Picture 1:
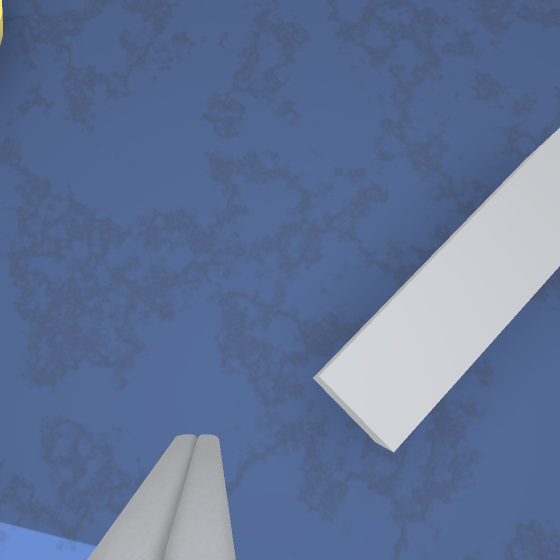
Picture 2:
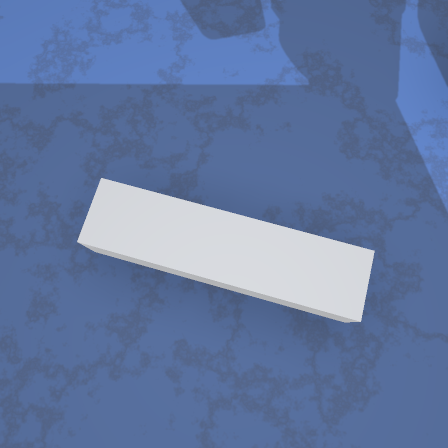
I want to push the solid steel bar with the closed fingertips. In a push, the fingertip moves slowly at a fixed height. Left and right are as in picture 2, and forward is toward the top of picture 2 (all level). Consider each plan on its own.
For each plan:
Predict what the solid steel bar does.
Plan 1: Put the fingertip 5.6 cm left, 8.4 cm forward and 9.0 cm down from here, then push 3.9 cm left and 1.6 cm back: It slides, and turns clockwise by about 10° (seen from above).
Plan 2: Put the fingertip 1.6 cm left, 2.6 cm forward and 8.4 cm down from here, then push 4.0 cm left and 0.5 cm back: It slides, and turns clockwise by about 10° (seen from above).
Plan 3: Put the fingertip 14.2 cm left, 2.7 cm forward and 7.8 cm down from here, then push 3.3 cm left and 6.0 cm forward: It slides, and turns clockwise by about 20° (seen from above).
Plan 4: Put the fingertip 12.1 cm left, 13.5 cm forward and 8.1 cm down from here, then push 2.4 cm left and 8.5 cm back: It slides, and turns counterclockwise by about 30° (seen from above).
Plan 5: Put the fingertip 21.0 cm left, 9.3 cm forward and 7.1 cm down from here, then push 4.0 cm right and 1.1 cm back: It slides along with almost no turn.
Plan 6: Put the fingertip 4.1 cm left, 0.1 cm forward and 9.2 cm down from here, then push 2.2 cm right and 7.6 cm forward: It slides, and turns counterclockwise by about 25° (seen from above).
